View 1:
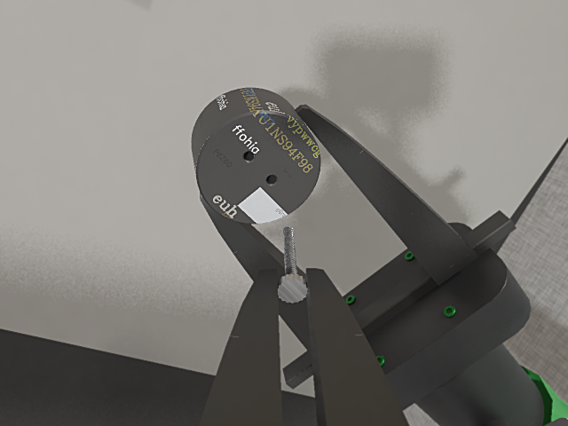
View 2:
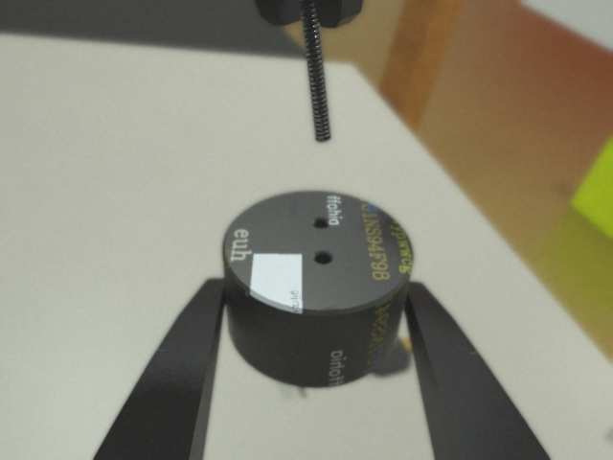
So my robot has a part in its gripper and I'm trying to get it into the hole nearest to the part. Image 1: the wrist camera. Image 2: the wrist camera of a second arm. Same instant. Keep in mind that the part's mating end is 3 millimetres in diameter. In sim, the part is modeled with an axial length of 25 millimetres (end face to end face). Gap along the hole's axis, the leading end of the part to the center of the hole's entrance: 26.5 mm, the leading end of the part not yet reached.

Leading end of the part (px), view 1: (288,230)
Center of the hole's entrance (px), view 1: (271,180)
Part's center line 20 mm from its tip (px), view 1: (291,278)
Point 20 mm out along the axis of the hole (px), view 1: (286,213)
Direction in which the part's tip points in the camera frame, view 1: [-0.05, -0.53, 0.84]
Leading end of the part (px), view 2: (323,139)
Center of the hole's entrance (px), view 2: (322,257)
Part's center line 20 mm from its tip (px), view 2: (309,13)
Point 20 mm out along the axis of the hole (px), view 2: (329,171)
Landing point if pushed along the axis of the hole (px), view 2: (315,258)
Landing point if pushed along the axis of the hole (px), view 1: (269,184)
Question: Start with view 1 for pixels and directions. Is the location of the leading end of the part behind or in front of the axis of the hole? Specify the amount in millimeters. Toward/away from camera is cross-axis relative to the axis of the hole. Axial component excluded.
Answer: Behind, 0.9 mm
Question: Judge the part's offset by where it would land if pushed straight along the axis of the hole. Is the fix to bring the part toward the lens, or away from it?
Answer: Toward the lens, 0.9 mm.
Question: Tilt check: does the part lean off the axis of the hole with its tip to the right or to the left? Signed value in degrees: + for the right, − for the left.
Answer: 11
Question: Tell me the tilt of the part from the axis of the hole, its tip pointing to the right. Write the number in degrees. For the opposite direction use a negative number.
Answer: 11
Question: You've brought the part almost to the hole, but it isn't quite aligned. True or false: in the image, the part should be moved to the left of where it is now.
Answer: False
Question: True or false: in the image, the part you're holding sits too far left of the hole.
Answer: True
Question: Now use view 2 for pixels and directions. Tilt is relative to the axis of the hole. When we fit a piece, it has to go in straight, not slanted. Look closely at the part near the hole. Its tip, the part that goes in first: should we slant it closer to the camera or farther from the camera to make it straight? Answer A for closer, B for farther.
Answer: B
